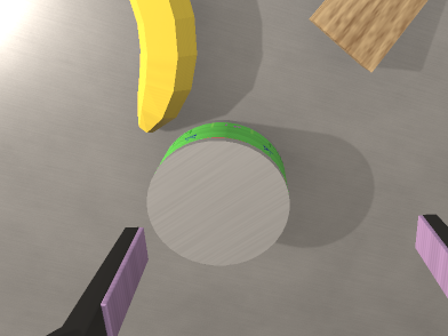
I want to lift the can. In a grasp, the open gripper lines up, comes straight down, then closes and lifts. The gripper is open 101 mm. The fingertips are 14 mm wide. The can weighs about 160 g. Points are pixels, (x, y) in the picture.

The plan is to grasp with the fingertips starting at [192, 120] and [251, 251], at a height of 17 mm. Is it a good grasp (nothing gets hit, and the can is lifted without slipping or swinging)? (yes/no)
yes
